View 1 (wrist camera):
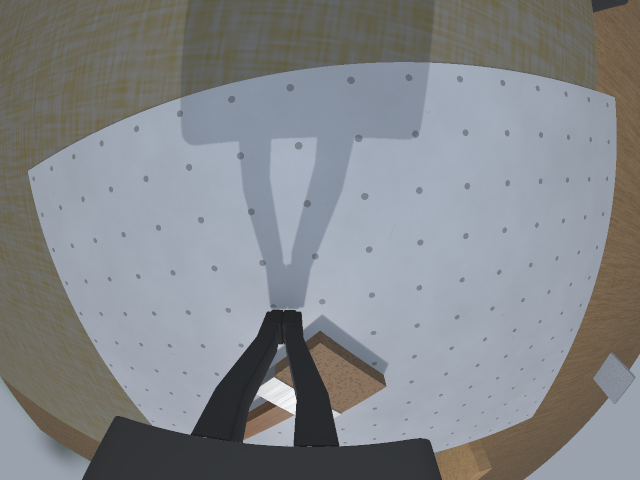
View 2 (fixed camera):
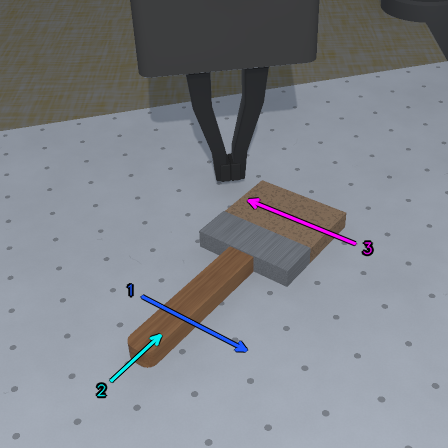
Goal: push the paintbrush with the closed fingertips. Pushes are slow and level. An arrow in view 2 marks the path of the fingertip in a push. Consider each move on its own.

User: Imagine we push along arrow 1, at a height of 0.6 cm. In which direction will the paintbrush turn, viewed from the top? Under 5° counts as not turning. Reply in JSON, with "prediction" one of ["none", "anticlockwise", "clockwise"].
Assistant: {"prediction": "anticlockwise"}

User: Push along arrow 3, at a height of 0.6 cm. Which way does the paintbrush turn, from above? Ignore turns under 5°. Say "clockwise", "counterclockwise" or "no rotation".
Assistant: counterclockwise
